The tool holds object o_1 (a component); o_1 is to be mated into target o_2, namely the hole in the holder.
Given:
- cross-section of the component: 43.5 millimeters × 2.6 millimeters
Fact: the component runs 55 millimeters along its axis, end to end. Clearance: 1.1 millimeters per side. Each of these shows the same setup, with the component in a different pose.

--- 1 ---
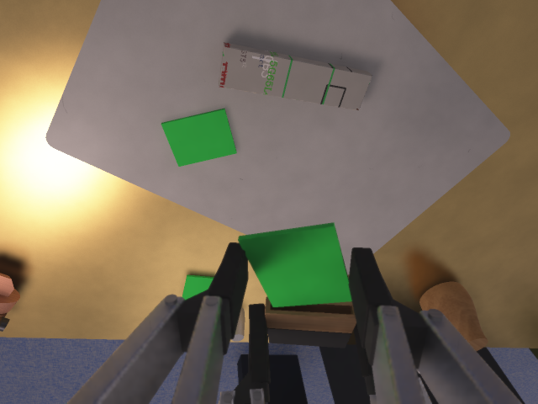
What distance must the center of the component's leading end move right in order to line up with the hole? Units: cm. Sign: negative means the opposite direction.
-0.03
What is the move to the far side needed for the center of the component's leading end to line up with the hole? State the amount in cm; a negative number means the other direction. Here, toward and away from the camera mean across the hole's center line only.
0.03
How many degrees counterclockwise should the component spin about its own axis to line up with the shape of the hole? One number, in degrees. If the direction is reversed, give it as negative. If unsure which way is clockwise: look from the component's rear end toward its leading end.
0
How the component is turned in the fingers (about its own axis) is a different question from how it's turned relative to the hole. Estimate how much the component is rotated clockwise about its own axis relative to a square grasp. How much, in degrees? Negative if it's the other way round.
1
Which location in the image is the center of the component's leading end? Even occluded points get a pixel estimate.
(312, 302)
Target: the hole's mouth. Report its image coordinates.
(311, 307)
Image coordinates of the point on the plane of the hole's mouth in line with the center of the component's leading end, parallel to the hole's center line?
(311, 308)

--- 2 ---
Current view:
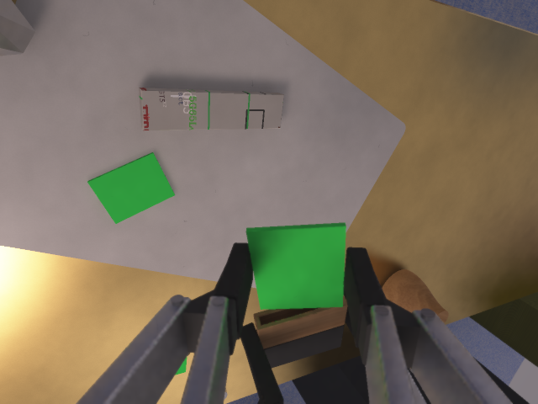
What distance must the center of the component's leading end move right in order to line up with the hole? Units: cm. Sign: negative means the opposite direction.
-0.02
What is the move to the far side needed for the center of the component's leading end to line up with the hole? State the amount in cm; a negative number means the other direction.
0.04
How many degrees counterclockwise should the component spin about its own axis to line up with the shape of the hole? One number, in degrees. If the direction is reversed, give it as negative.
17
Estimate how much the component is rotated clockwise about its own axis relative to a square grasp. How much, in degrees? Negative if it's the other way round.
-3
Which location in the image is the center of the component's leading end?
(300, 306)
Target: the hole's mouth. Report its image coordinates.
(300, 308)
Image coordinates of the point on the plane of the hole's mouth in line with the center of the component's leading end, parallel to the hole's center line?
(301, 309)

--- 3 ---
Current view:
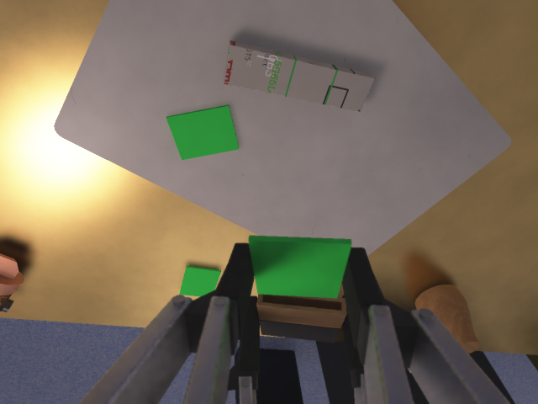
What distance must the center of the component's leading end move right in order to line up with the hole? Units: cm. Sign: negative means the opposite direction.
0.30
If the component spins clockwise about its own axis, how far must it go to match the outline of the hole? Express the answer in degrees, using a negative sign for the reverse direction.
2
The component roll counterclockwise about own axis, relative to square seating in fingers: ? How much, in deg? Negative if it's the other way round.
0
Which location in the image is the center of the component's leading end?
(296, 294)
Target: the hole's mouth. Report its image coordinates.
(301, 301)
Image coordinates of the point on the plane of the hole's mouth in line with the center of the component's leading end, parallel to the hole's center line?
(296, 301)

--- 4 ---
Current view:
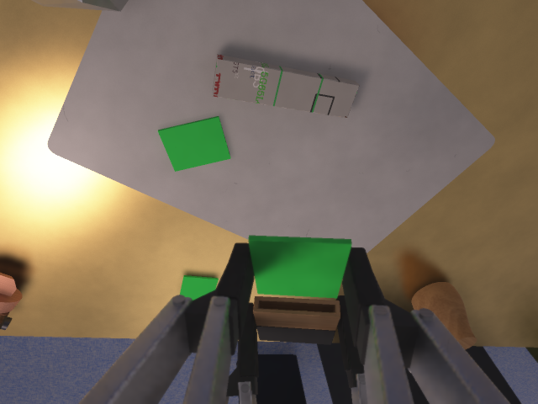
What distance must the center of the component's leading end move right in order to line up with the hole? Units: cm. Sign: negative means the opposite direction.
0.00
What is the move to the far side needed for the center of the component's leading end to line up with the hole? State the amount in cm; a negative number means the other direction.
0.00
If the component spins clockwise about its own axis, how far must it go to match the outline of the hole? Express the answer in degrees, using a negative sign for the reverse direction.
0
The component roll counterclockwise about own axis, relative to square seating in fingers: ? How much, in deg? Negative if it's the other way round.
0
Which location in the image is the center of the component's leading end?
(296, 294)
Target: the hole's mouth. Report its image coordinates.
(296, 306)
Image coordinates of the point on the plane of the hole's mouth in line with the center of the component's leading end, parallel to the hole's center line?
(296, 306)

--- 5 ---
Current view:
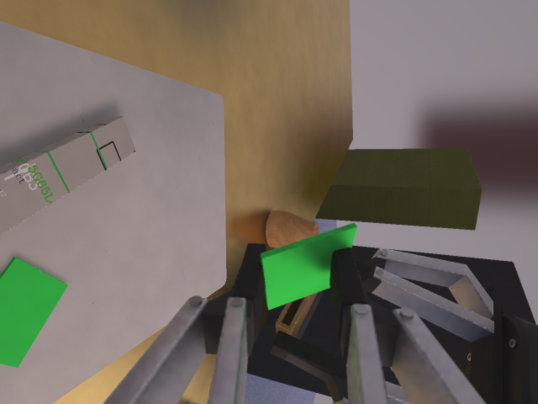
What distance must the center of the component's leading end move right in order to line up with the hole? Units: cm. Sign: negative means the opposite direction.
-0.10
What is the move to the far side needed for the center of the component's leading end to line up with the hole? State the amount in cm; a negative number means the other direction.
0.77
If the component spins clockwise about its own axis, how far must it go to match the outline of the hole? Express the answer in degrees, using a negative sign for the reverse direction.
-40
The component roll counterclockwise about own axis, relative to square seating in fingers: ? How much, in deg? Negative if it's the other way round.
24
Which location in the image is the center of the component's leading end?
(304, 294)
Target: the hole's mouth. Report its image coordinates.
(303, 289)
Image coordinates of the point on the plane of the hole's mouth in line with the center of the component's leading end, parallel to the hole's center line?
(304, 302)

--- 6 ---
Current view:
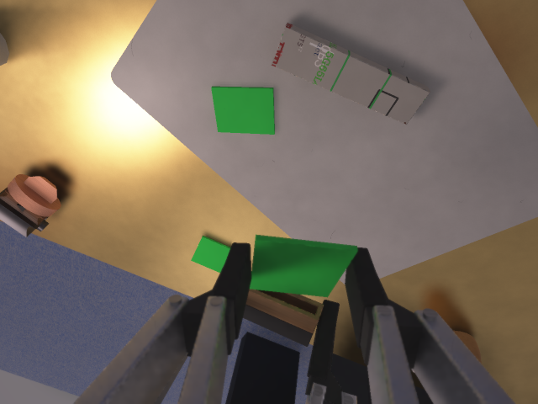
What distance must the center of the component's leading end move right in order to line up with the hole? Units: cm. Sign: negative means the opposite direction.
-0.55
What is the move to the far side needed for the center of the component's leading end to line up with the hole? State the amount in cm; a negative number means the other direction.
-0.10
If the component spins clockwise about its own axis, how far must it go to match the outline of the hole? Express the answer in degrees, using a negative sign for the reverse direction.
19
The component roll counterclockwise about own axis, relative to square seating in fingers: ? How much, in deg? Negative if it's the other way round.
0
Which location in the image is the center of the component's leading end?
(288, 291)
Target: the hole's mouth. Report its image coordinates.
(278, 294)
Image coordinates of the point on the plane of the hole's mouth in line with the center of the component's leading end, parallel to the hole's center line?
(288, 294)

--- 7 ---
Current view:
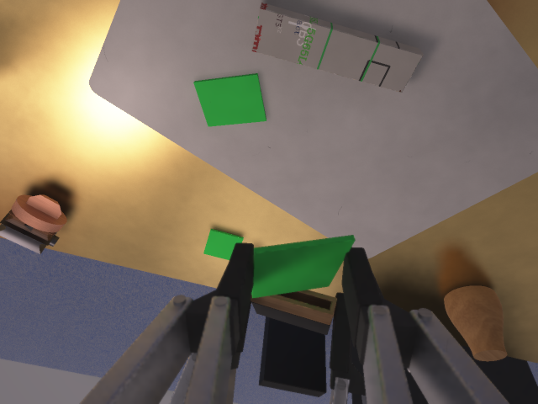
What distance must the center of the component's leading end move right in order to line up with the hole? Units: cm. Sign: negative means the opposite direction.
-0.04
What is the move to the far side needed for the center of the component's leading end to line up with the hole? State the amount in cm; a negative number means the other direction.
-0.10
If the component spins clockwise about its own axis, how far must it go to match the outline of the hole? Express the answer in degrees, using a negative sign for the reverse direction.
28
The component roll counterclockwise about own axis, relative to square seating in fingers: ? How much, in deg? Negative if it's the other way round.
14
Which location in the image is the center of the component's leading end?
(290, 290)
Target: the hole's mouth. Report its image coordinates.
(290, 293)
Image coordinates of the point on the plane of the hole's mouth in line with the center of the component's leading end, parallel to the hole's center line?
(290, 292)

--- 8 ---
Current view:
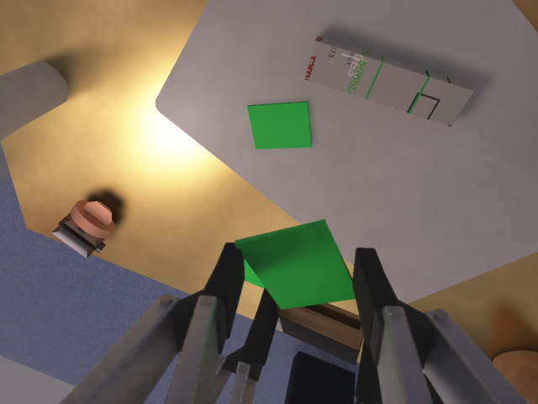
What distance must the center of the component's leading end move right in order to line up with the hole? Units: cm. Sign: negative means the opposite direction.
0.03
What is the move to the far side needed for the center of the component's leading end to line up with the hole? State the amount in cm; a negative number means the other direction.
-0.01
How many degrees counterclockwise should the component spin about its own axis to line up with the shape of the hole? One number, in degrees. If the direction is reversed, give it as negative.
-22
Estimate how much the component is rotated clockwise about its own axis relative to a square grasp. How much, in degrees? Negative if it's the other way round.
2
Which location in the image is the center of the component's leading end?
(319, 302)
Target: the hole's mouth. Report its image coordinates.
(319, 308)
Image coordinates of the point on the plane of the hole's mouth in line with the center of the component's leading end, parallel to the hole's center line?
(319, 308)
